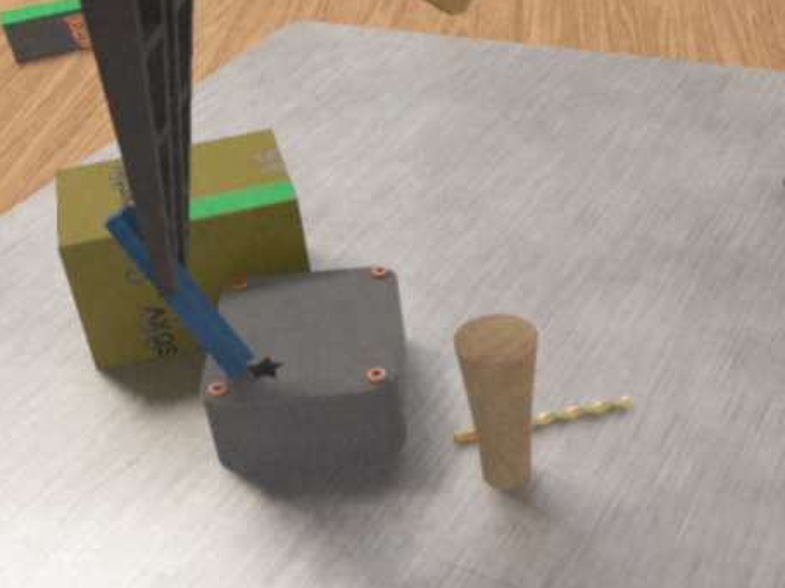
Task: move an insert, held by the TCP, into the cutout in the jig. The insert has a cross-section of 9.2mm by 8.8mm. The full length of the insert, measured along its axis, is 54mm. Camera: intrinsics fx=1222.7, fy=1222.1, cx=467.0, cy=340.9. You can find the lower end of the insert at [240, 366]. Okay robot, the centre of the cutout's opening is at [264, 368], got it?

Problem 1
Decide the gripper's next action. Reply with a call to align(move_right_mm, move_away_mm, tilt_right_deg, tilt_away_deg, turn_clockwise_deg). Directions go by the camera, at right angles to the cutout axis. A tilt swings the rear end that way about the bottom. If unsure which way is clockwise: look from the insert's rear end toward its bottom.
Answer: align(6.4, -0.3, 24, -14, -4)

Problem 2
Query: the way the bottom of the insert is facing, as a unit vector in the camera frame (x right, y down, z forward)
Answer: [0.53, 0.75, 0.40]

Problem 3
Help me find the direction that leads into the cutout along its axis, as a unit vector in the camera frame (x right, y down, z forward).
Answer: [0.08, 0.81, 0.58]

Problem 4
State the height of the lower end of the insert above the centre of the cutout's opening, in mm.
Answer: 2.2 mm

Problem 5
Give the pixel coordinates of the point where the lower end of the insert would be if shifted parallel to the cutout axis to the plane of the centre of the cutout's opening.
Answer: [242, 373]

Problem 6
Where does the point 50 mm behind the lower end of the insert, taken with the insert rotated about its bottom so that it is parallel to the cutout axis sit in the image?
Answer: [204, 210]
